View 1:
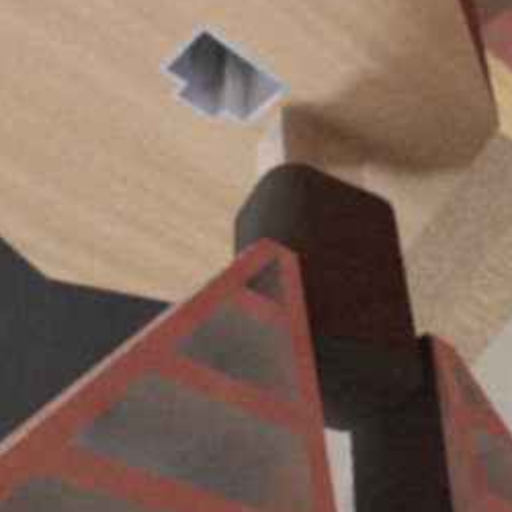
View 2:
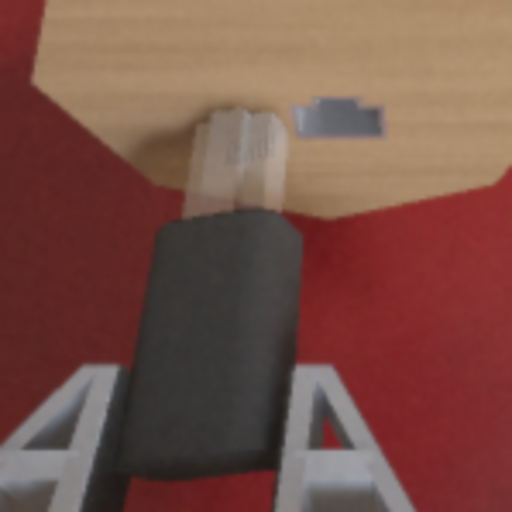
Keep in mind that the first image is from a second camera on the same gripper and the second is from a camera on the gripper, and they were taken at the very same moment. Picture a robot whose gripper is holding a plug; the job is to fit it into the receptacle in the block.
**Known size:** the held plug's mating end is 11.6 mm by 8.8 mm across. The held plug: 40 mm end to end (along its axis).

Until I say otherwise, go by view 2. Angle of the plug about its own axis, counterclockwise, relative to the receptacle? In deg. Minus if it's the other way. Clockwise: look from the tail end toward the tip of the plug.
14

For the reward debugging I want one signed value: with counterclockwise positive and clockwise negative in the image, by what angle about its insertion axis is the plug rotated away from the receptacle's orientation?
14°

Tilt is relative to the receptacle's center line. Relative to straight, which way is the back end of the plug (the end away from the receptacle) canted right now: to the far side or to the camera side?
Far side

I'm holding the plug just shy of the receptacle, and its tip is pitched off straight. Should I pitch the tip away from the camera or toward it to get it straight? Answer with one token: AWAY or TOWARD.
AWAY

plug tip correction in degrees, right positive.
5

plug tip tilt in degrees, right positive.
-5

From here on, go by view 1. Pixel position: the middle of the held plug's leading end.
[307, 142]

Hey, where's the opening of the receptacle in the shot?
[225, 77]

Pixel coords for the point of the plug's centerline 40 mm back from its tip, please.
[327, 383]

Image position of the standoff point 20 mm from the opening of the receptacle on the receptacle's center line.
[221, 199]

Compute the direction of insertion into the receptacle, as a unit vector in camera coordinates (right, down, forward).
[-0.01, -0.85, 0.53]

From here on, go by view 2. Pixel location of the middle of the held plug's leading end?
[243, 126]

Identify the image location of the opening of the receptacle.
[339, 122]

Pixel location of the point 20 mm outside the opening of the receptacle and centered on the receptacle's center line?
[325, 260]

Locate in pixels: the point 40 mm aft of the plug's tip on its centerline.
[204, 465]

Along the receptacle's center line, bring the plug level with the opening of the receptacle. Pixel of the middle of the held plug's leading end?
[244, 120]

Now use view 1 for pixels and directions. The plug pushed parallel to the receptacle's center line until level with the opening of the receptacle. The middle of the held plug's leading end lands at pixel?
[307, 137]
